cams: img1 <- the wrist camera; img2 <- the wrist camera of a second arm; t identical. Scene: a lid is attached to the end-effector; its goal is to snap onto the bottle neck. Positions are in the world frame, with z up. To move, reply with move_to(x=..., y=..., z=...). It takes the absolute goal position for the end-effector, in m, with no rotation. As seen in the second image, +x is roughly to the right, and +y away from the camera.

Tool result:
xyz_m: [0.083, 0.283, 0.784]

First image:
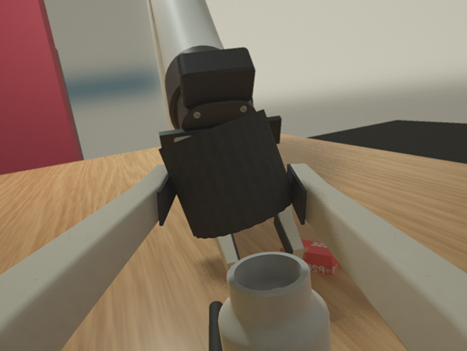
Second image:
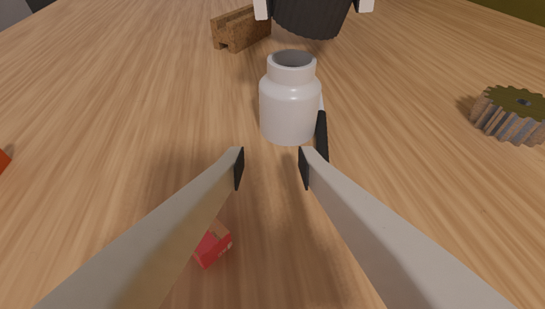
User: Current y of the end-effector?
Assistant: 0.283
